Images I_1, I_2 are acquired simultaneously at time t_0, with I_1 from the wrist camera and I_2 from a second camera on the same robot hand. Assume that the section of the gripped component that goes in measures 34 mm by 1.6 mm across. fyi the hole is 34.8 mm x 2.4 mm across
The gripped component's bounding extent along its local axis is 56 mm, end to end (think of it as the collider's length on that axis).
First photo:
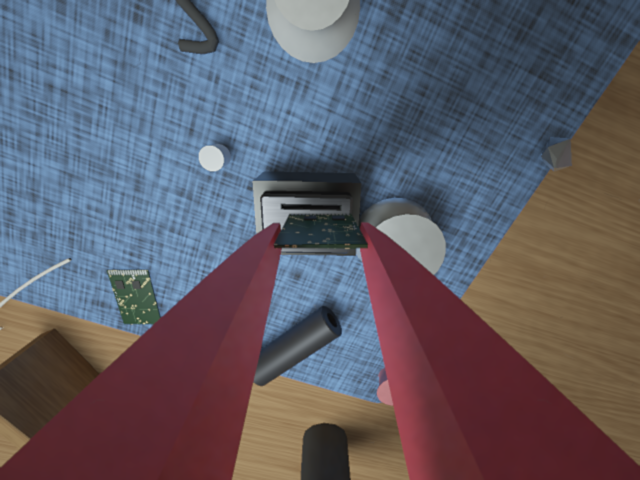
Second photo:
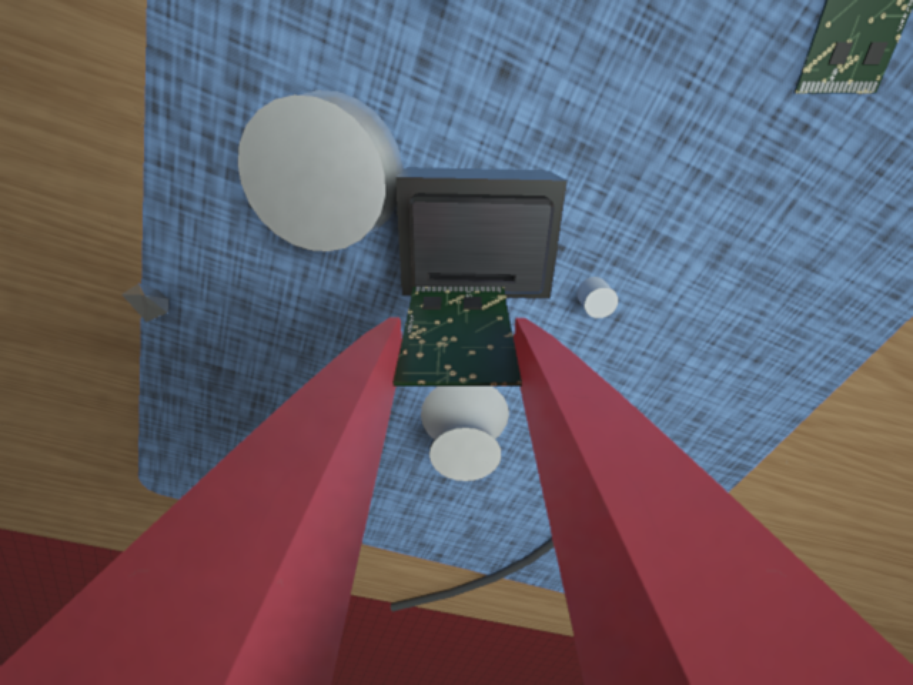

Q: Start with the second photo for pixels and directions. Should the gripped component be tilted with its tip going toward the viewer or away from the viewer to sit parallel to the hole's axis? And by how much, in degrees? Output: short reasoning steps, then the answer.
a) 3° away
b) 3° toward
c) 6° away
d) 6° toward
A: If it were straight, the gripped component would be seen about 21° from end-on
It's seen about 27° from end-on
Its rear end leans 27 - 21 = 6° away from the viewer, so its tip points toward the viewer
=> c
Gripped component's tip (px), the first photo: [320, 214]
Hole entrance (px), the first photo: [311, 207]
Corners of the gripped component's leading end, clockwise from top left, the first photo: [289, 213], [351, 213], [351, 216], [289, 216]
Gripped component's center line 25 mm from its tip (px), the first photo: [320, 225]
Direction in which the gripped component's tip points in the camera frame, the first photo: [-0.01, -0.29, 0.96]
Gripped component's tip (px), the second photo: [458, 288]
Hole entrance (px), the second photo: [471, 277]
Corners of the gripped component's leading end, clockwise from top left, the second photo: [413, 286], [503, 286], [503, 290], [413, 290]
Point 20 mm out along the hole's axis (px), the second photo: [473, 296]
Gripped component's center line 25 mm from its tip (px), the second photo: [458, 323]
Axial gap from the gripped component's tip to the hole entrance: 13.3 mm
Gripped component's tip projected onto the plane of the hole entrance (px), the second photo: [458, 276]
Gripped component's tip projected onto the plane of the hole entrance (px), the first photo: [320, 208]
